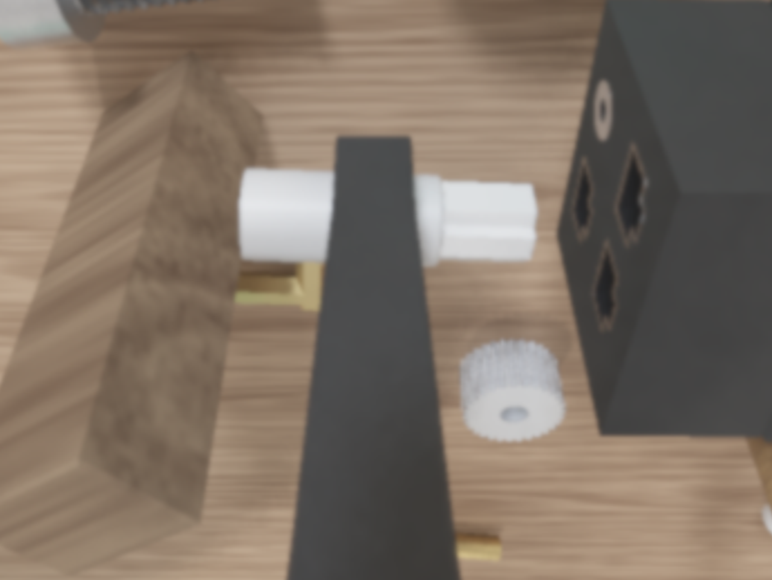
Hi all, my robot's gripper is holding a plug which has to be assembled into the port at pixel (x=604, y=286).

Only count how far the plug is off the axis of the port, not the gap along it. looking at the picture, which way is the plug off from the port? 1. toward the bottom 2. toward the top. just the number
2
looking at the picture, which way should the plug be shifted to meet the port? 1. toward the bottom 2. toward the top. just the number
1
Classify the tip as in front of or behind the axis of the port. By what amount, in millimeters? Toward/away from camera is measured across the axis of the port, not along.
8.6 mm behind
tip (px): (529, 224)
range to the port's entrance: 14.2 cm
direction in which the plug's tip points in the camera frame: [1.00, 0.04, 0.03]
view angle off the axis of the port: 74.9 degrees
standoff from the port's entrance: 9.9 mm
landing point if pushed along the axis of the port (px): (588, 224)
